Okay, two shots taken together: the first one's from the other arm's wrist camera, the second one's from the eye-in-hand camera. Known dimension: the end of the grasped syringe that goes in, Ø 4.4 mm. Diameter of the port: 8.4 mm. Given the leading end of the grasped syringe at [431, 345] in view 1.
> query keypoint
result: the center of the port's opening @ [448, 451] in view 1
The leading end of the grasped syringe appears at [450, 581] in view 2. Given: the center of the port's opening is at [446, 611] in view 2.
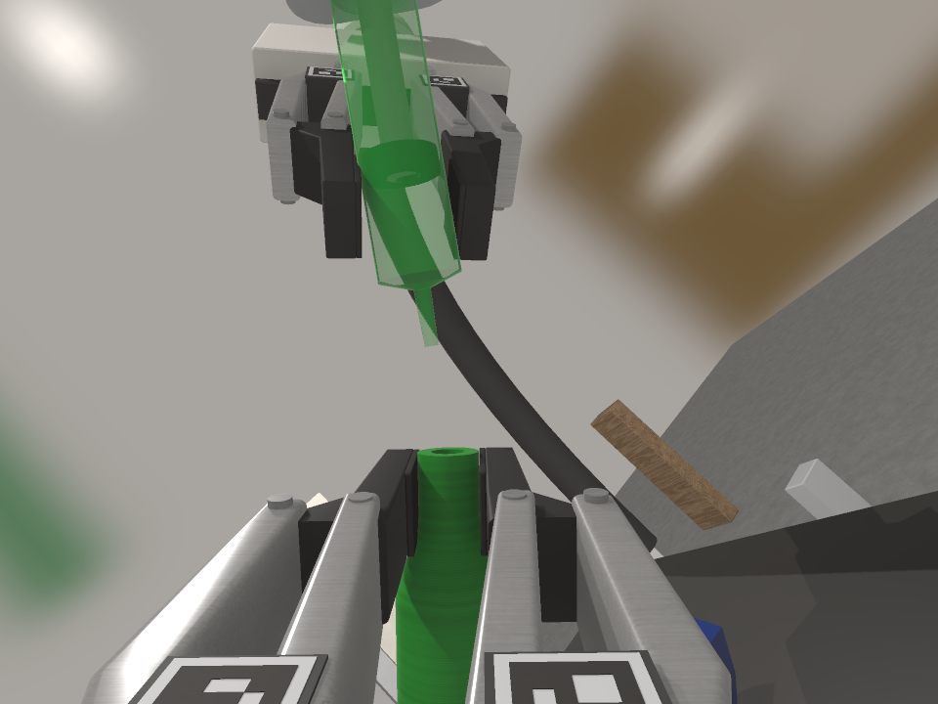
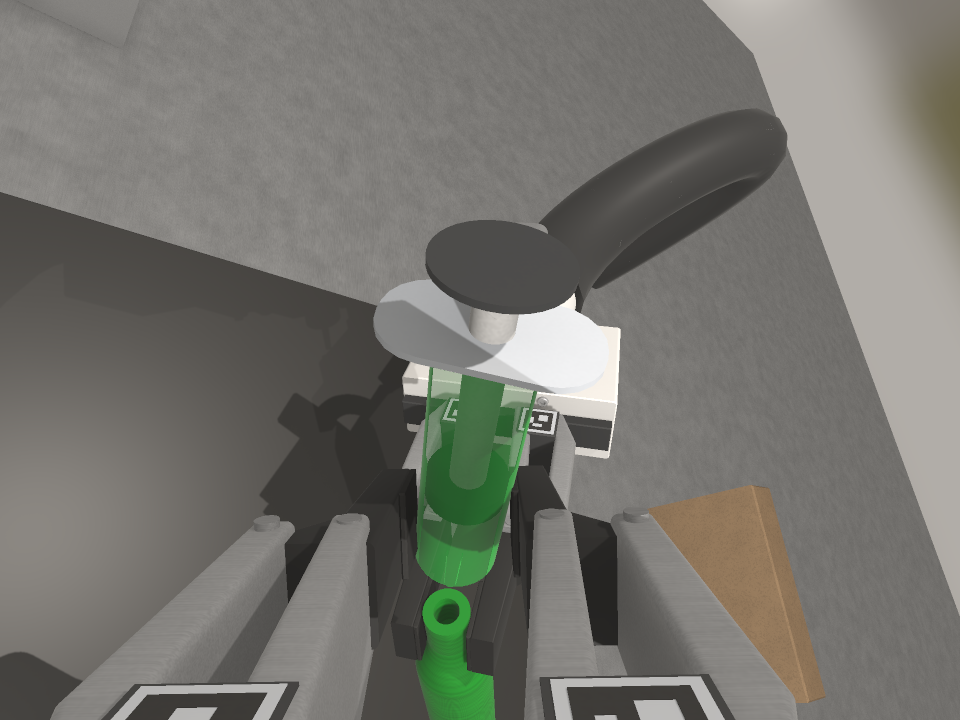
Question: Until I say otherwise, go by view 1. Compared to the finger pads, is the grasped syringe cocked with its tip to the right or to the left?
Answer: Right
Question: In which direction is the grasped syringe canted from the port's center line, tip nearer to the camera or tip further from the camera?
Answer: Further
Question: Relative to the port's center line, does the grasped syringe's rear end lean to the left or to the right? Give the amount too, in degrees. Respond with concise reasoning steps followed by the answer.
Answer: Tip at [431, 345]
50 mm back along its center line: [398, 151]
If it were straight, that would be at [427, 151]
The difference has a component of 28.8 px to the left
At about 3.93 px/mm, that's 28.8 / 3.93 = 7.3 mm
Its rear end leans asin(7.3 / 50) = 8° that way, so its tip points to the right
So: Left, 8 deg
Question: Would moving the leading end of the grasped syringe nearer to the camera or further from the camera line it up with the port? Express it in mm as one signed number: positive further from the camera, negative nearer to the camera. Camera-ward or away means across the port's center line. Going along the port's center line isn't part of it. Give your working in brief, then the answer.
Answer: View 1: tip at [431, 345], port at [448, 451]
View 2: tip at [450, 581], port at [446, 611]
Let g be the gap along the axis, d the offset away from view 1's camera, and s the offset to the right in view 1
s ≈ -3.6 mm
In view 1 it looks 26.7 mm out along the axis: 0.99 g + 0.14 d = 26.7
In view 2 it looks 7.5 mm out along the axis: 0.43 g - 0.85 d + 0.29 s = 7.5
Solving: g = 26.5 mm, d = 3.4 mm
So: -3.4
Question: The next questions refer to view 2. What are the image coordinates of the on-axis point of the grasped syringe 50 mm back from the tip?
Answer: [468, 472]
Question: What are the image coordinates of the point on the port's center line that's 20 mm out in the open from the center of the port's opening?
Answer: [441, 580]
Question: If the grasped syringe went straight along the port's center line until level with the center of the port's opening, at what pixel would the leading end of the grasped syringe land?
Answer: [455, 622]
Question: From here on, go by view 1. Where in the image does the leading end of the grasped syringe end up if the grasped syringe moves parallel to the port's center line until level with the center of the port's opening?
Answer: [433, 450]
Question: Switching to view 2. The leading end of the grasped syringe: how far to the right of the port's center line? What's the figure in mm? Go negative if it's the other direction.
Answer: +2.4
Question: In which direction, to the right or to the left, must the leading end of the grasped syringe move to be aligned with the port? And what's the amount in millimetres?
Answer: Left, 2.4 mm
